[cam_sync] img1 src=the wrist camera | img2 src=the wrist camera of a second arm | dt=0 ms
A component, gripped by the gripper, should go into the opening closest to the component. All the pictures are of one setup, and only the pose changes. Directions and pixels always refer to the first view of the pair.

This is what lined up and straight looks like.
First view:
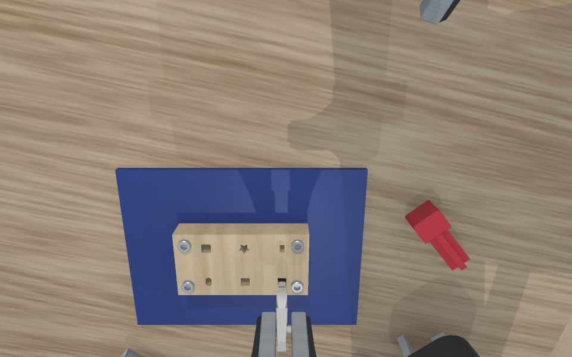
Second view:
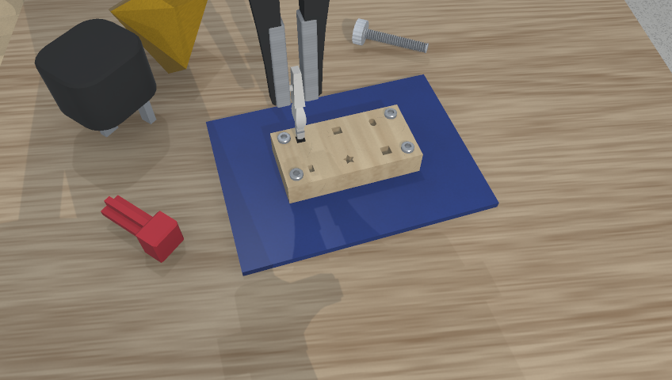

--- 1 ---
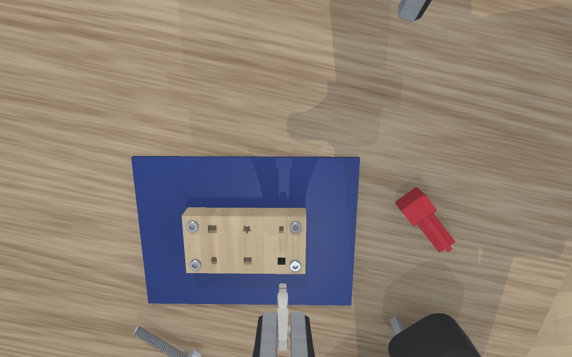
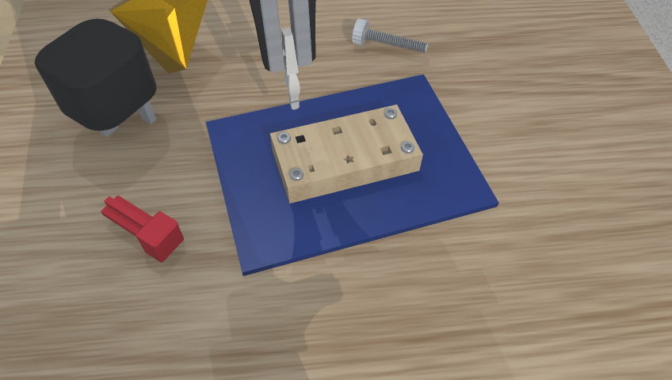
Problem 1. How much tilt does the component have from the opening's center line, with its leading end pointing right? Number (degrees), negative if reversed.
-1
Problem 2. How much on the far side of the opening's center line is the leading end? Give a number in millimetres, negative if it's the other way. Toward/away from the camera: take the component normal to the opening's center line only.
2.7
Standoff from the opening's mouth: 18.4 mm

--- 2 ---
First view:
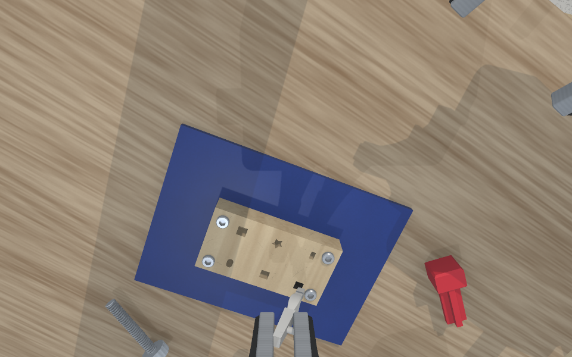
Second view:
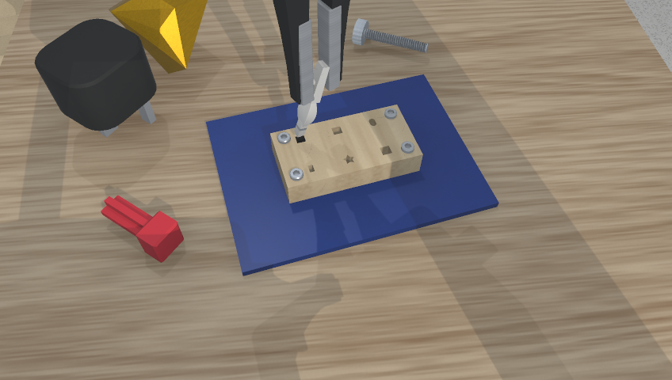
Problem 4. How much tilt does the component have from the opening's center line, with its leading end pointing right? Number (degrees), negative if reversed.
16
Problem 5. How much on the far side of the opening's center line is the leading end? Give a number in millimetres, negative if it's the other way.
-0.5
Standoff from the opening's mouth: 4.0 mm
